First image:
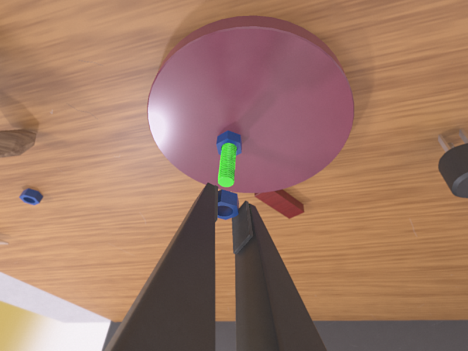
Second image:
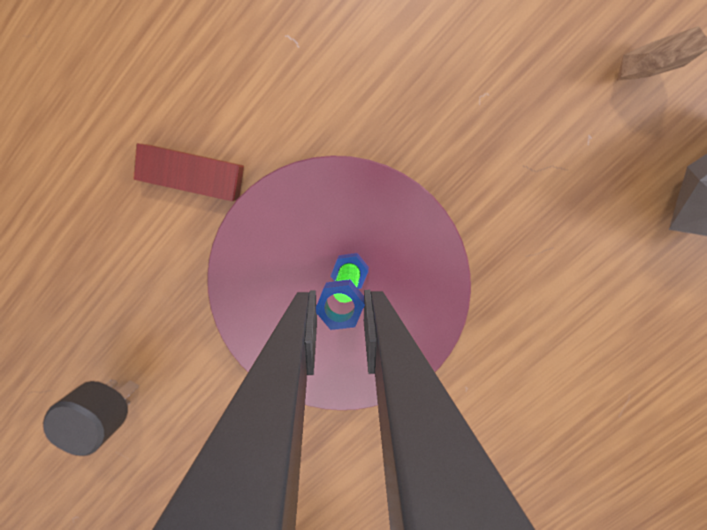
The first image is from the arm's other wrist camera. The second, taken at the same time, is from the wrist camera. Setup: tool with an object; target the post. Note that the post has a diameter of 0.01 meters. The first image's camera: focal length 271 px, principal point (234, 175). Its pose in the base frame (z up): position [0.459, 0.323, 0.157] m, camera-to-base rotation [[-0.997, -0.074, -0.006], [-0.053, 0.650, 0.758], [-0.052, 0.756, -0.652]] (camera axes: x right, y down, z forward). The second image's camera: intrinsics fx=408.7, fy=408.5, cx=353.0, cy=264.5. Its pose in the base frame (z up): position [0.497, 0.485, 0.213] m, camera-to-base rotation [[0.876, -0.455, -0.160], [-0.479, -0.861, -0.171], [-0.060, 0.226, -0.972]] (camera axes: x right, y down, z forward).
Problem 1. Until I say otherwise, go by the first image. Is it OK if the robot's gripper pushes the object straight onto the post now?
Yes. It's lined up and straight, so slide it straight on.
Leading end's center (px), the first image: (224, 198)
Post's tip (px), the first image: (225, 182)
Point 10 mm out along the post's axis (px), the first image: (224, 195)
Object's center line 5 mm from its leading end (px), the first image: (223, 205)
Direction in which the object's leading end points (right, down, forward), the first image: [0.04, -0.76, 0.65]
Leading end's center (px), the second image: (341, 300)
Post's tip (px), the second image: (344, 291)
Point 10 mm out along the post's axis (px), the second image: (342, 298)
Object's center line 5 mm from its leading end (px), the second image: (340, 304)
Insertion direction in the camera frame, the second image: [0.06, -0.23, 0.97]
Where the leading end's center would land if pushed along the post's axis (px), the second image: (344, 291)
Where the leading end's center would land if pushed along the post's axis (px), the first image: (225, 182)
